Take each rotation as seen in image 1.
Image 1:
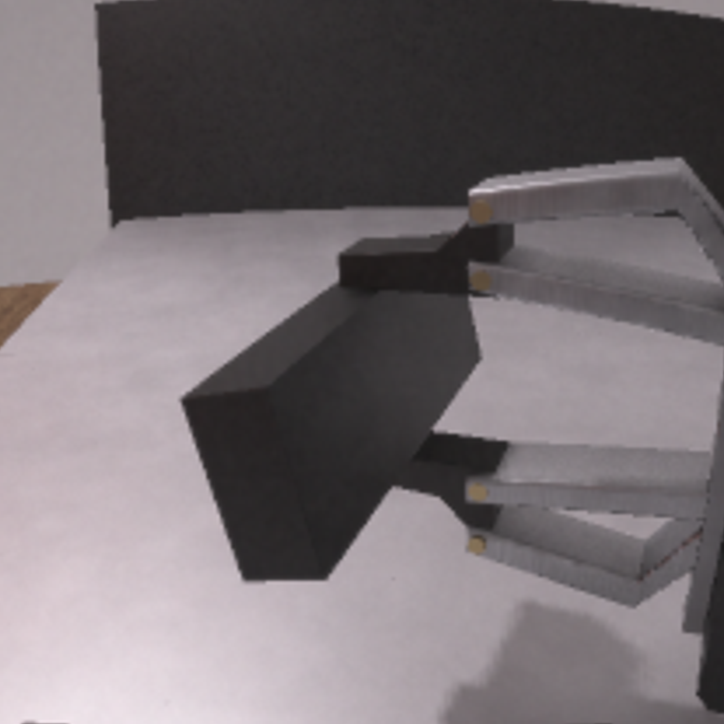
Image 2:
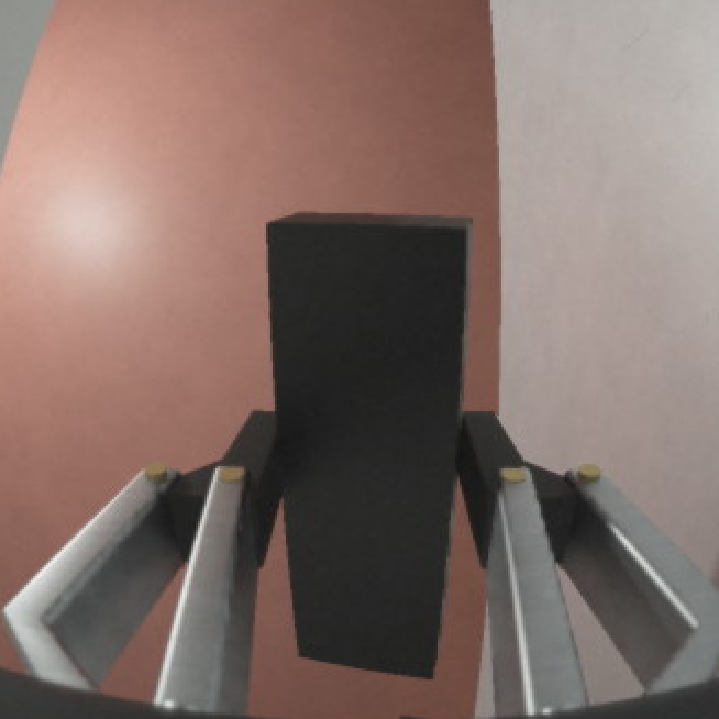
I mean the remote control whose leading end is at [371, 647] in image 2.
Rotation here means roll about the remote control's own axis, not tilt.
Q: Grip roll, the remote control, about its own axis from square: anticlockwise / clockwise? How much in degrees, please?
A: anticlockwise, 12 degrees
